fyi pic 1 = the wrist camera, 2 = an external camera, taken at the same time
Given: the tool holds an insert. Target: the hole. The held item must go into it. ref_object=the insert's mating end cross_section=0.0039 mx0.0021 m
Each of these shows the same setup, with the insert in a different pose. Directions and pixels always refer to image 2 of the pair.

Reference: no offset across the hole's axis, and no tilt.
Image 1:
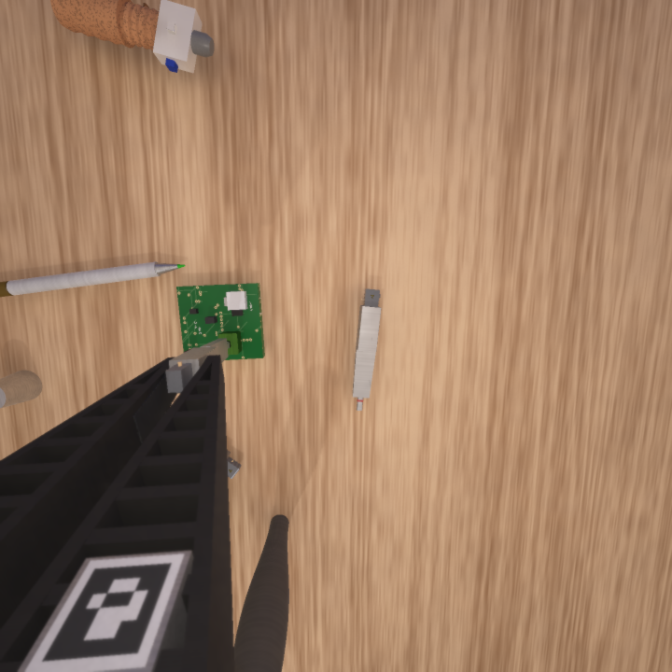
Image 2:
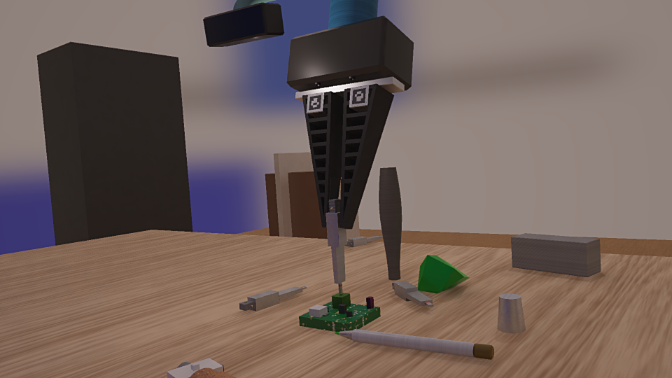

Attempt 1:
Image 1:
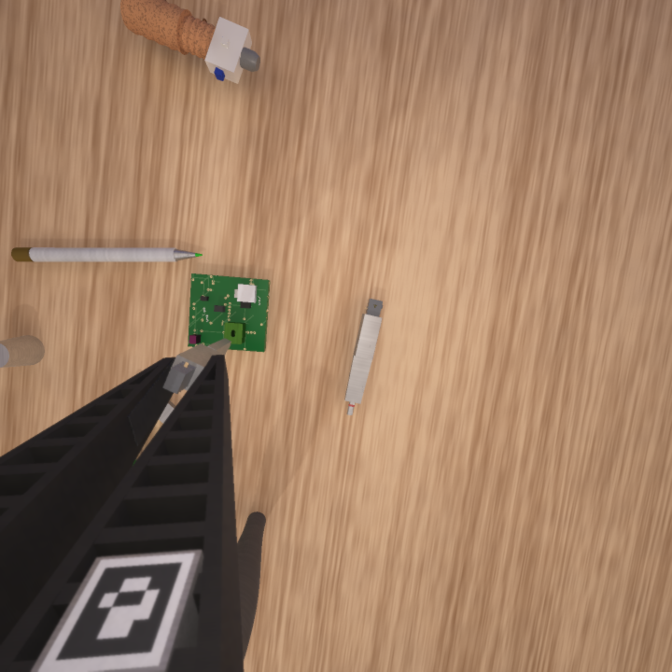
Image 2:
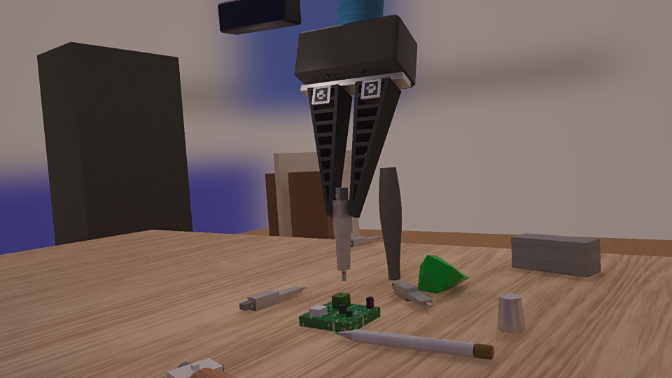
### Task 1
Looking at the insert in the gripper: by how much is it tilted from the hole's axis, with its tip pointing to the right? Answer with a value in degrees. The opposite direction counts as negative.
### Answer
-2

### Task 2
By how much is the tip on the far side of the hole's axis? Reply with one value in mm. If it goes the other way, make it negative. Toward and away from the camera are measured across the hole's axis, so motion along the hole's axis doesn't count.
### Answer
5

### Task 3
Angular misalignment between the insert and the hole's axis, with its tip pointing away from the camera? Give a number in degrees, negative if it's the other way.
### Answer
-3

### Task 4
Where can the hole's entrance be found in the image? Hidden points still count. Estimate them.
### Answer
(340, 294)

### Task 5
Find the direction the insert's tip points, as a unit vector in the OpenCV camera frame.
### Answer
[0.03, 1.00, 0.01]
